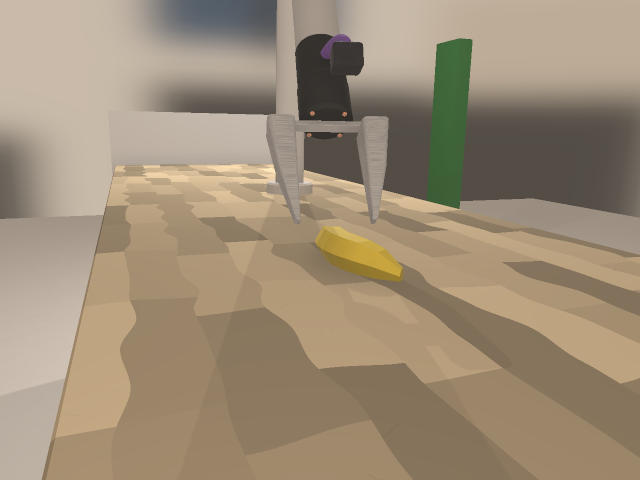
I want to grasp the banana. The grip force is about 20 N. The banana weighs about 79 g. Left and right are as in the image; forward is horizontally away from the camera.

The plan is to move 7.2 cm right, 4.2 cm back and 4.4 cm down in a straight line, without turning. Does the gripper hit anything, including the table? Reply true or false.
true
